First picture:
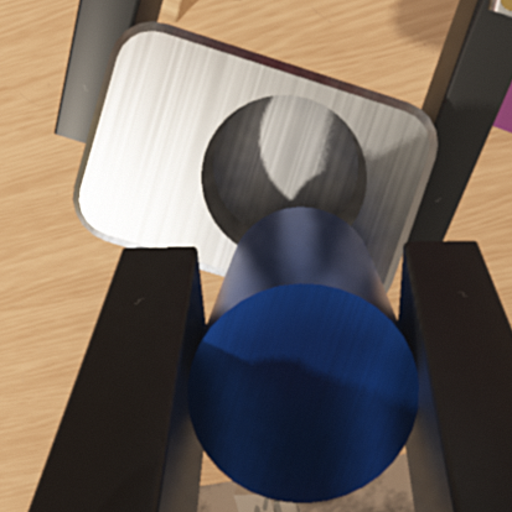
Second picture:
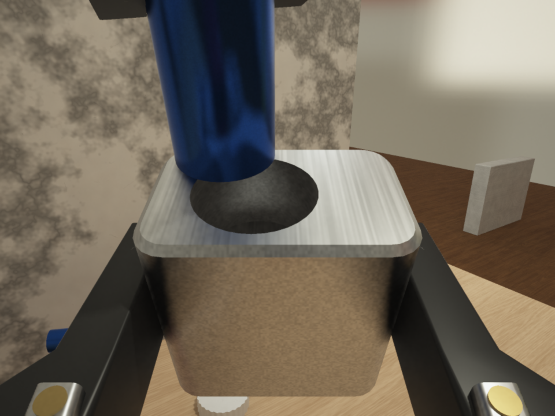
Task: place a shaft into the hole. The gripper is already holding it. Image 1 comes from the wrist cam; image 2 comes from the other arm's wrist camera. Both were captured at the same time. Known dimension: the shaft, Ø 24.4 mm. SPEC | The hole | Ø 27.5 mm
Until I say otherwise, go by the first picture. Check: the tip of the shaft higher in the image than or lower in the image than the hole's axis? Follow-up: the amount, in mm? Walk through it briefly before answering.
Tip at [301, 278], hole at [284, 178]
Gap along the axis ≈ 0.2 mm
Pushed straight in, it lands at [301, 278]
Its miss has a component of 99.4 px down in the image
Scale that way ≈ 5.87 px/mm
Offset = 99.4 / 5.87 = 16.9 mm
Final answer: 16.9 mm lower
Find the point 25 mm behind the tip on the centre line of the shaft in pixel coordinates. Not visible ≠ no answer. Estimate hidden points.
[302, 320]
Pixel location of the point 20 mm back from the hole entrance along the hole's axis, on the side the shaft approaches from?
[281, 194]
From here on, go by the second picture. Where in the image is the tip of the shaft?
[225, 154]
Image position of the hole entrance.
[254, 191]
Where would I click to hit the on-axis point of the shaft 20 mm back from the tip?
[217, 72]
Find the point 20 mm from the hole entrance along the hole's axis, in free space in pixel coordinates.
[250, 102]
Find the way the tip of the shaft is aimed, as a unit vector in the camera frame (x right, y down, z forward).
[0.00, 0.78, 0.62]
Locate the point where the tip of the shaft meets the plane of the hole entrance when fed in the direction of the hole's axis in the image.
[225, 154]
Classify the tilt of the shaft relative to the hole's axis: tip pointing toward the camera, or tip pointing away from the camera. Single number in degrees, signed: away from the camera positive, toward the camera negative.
0
